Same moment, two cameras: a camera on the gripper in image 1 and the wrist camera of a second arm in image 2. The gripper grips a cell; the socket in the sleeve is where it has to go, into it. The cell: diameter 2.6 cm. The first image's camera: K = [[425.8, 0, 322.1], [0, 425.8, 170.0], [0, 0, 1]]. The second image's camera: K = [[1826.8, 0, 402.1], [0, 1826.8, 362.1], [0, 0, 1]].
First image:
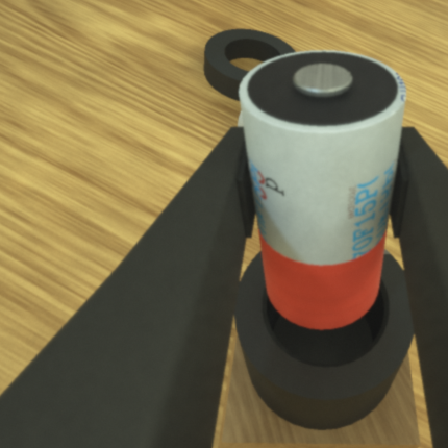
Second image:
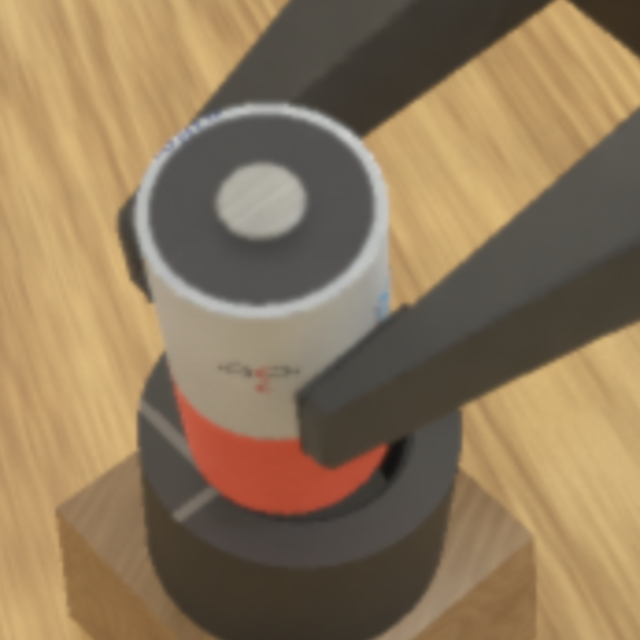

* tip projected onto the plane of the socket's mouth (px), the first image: (321, 288)
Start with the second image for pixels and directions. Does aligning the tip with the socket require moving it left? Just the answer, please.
no
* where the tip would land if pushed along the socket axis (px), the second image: (288, 440)
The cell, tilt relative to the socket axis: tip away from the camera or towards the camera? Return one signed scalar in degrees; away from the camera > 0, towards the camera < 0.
6.6
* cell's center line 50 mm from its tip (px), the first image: (322, 83)
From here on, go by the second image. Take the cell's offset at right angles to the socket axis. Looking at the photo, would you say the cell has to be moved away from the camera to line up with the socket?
Yes
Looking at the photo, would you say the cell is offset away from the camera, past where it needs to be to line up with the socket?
No
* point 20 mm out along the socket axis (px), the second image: (305, 333)
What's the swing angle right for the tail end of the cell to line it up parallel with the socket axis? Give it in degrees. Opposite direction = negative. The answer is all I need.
4.0
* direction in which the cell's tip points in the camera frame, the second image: [0.00, 0.47, 0.89]
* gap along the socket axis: 5 mm
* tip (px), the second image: (288, 419)
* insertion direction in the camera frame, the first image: [-0.03, 0.68, 0.73]
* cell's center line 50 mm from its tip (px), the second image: (261, 206)
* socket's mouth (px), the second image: (301, 422)
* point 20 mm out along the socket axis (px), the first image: (329, 255)
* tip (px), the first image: (322, 278)
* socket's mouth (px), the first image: (325, 300)
